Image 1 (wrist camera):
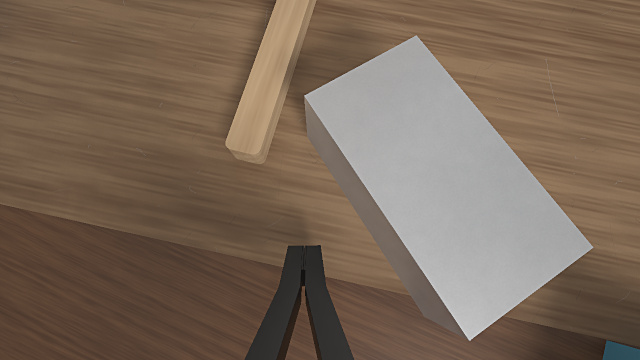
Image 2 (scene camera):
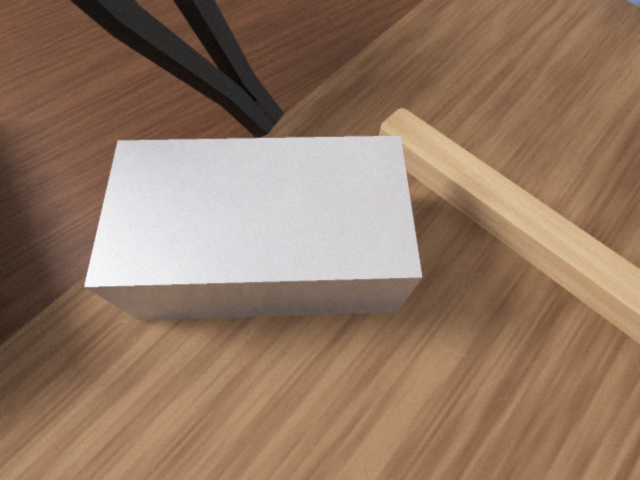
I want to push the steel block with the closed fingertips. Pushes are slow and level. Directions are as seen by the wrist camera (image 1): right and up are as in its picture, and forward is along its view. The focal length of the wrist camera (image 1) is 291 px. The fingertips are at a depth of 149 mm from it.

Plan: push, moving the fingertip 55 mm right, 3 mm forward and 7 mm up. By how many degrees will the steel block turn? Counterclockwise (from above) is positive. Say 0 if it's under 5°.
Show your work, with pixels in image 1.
The push goes from (304, 253) to (410, 238).
In image 1, it goes mostly right.
The center of mass is at (420, 180). Projected to the push's height, it's at (413, 185).
The push's line passes below the center of mass.
Pushing right, below the center of mass, turns it counterclockwise.
Answer: 20
